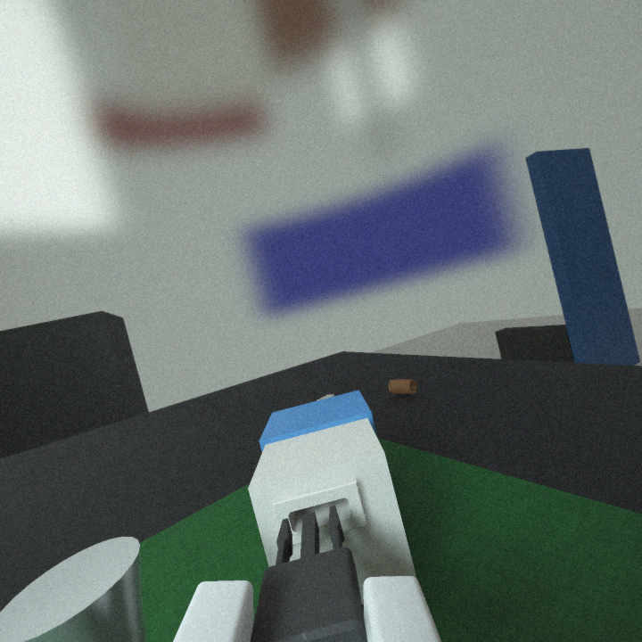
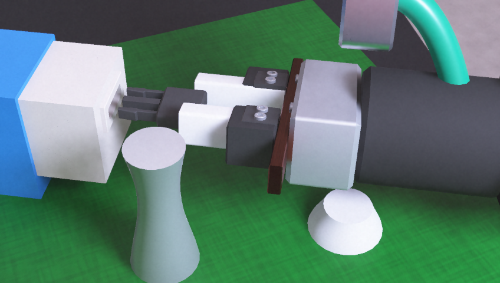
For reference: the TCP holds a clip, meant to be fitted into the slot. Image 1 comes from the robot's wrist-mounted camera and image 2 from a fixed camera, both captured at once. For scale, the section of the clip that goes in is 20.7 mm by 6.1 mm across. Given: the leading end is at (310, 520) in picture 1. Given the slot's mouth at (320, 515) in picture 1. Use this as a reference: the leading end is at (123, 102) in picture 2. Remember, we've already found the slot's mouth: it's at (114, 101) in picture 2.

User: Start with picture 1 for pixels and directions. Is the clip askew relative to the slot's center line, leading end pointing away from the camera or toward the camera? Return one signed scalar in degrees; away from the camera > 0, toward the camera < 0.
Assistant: 0
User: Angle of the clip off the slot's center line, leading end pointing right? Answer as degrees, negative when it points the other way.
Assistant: 0
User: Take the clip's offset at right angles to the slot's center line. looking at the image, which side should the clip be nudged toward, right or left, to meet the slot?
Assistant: right
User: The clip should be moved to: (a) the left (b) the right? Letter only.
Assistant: b
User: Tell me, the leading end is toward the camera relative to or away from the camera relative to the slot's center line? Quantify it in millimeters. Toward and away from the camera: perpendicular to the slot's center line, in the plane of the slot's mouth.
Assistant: Toward, 2 mm
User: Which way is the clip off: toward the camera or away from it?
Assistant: Toward the camera, 2 mm.
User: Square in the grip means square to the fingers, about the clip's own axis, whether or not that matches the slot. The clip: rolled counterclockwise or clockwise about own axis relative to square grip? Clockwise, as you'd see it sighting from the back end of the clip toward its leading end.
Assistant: Counterclockwise
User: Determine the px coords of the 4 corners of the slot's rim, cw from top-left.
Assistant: (287, 512), (347, 497), (352, 517), (292, 533)
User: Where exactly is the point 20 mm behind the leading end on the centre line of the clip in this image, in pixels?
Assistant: (310, 569)
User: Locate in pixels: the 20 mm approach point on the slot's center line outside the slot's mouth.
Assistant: (321, 559)
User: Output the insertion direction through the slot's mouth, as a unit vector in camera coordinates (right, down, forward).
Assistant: [-0.01, -0.02, 1.00]
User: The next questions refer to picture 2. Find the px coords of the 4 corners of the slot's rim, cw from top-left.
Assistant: (120, 83), (121, 94), (109, 120), (108, 109)
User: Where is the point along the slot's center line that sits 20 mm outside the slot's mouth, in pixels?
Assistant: (152, 105)
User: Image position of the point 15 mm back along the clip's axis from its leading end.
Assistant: (151, 105)
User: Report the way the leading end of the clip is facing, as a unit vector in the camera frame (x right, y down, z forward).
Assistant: [-0.99, -0.10, 0.08]
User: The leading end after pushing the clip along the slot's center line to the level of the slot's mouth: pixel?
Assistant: (113, 101)
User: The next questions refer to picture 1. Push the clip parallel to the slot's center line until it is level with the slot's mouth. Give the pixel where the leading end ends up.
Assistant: (311, 510)
